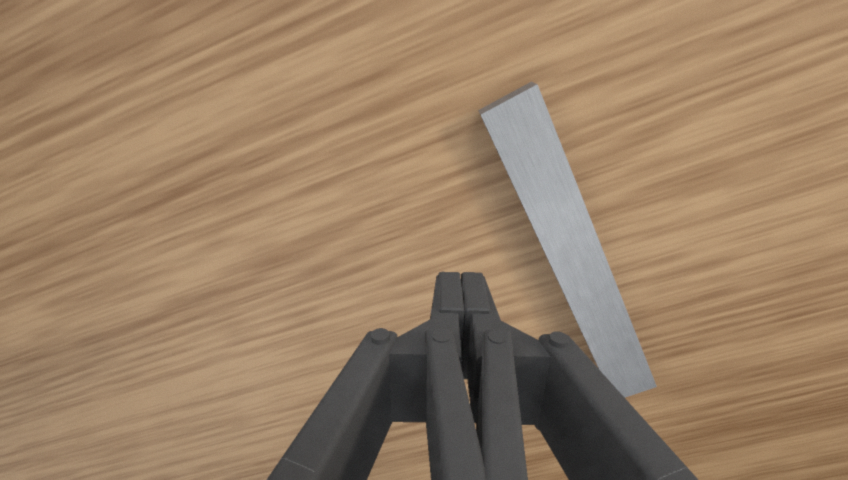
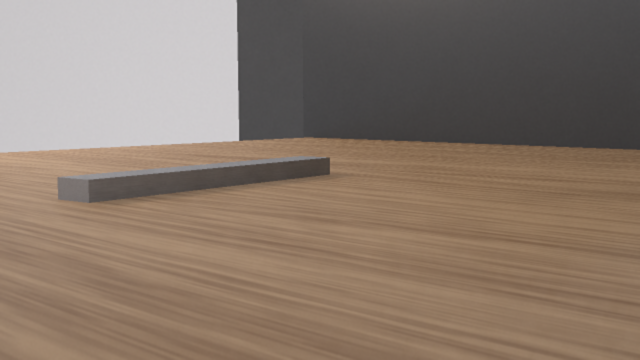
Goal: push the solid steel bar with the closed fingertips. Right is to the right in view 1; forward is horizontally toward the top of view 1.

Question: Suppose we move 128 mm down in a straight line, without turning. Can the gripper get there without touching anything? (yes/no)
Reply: yes
